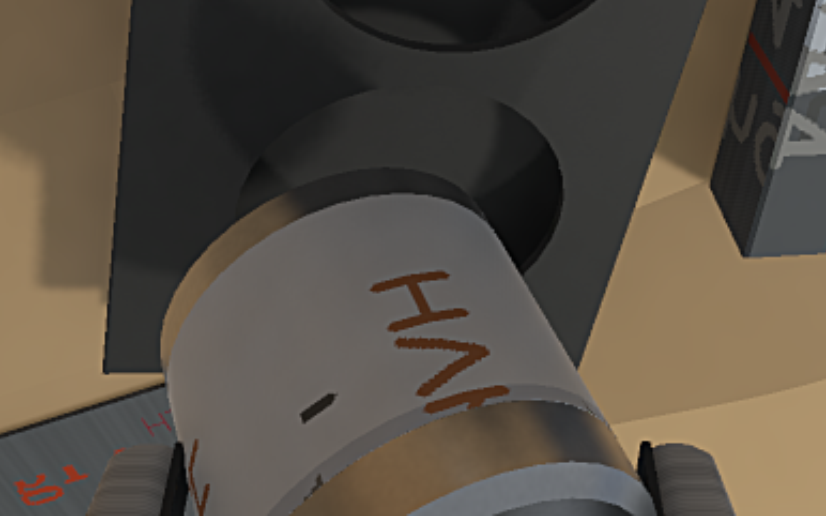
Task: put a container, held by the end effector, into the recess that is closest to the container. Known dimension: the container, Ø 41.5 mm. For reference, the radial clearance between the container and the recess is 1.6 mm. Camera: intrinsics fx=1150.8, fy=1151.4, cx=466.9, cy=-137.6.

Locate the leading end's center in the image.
(330, 293)

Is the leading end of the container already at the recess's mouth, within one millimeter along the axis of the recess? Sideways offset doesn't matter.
no

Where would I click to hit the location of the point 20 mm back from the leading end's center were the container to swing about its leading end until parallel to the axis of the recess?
(340, 443)

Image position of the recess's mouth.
(402, 215)

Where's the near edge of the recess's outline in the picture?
(391, 87)

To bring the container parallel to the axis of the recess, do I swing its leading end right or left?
right

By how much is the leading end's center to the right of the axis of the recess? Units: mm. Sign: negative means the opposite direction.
-10.2

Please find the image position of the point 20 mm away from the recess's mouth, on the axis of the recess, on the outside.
(420, 338)

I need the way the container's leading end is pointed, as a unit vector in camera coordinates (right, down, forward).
[-0.40, -0.44, 0.81]

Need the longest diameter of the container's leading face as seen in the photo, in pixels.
318

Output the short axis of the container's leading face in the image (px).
205

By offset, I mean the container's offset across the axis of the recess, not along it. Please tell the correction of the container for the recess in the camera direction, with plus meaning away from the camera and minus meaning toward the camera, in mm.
+3.8 mm

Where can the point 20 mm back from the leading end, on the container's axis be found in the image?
(386, 430)

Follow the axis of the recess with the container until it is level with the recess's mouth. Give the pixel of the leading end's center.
(324, 205)

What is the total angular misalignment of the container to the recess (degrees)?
14
